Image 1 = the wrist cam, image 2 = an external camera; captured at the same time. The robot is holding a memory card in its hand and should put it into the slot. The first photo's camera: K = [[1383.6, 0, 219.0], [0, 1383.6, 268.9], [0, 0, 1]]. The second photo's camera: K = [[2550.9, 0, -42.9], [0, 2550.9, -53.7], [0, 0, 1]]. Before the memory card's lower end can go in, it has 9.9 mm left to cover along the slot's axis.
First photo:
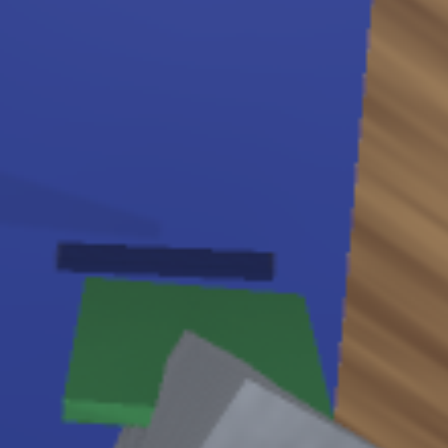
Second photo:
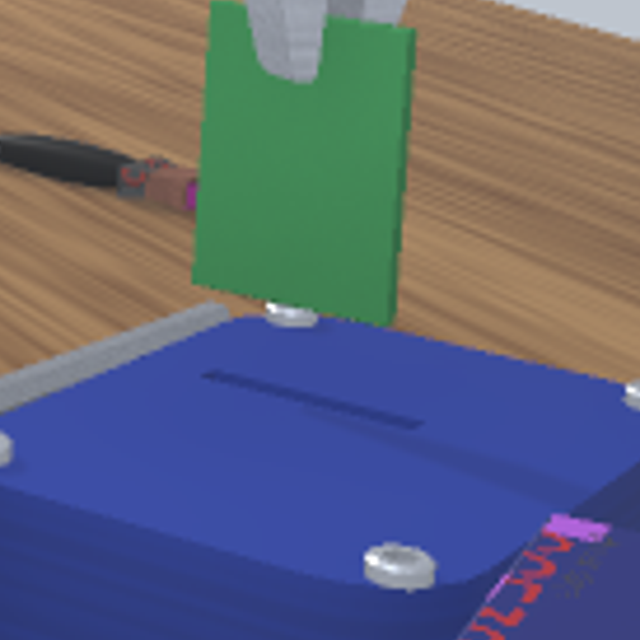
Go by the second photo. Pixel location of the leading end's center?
(290, 304)
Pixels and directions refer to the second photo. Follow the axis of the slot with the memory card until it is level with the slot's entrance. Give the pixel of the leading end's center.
(283, 392)
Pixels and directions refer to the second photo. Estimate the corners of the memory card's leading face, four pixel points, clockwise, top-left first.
(191, 284), (201, 281), (395, 325), (386, 328)
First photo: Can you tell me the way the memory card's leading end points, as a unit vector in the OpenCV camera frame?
[-0.03, -0.34, 0.94]
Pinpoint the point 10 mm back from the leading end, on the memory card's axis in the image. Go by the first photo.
(195, 328)
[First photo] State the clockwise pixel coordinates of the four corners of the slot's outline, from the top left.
(56, 242), (275, 252), (273, 281), (55, 271)
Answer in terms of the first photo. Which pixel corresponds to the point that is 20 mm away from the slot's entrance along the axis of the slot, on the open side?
(161, 326)
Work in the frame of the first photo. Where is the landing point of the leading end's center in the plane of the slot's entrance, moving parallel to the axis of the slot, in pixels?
(194, 263)
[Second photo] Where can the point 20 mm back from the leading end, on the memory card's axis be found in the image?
(303, 123)
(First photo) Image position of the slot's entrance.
(165, 261)
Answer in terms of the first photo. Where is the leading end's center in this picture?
(194, 293)
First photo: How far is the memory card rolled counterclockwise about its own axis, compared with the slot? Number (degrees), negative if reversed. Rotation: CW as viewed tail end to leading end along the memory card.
-3
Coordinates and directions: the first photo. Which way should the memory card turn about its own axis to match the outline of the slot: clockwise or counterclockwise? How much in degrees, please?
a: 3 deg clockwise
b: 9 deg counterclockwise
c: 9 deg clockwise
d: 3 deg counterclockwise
d
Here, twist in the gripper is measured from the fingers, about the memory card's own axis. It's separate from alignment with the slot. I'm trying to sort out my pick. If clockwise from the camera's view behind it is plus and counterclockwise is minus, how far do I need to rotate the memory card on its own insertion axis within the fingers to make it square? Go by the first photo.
26°
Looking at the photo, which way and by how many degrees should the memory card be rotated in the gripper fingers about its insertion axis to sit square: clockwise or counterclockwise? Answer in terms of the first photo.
clockwise, 26°
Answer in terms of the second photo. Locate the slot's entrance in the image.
(310, 399)
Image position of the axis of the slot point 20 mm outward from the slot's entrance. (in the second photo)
(326, 219)
